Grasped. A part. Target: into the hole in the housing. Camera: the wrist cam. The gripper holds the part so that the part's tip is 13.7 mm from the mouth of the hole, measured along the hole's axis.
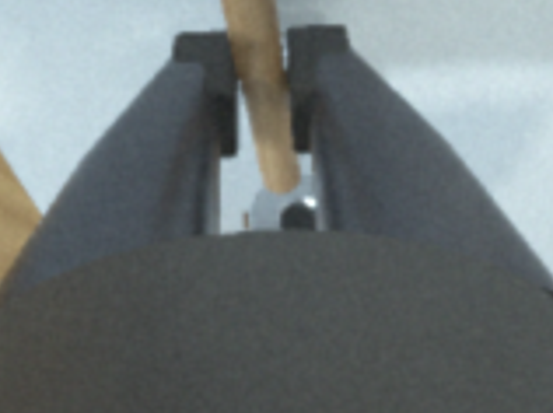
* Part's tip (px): (281, 175)
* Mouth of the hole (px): (299, 218)
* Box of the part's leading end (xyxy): [261, 157, 301, 193]
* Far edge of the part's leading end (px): (280, 157)
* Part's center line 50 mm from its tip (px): (250, 11)
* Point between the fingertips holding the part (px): (261, 60)
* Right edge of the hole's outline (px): (319, 217)
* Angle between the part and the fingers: 65.0°
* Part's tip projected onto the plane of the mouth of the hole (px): (283, 206)
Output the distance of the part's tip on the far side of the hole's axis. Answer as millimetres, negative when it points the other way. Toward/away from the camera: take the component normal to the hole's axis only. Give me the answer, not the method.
3
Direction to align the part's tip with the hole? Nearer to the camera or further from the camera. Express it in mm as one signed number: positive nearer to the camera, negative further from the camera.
3
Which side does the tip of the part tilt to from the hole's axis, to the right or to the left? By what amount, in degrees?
Right, 3.3°
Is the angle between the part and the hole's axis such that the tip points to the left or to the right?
Right
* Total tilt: 3.3°
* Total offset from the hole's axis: 4 mm
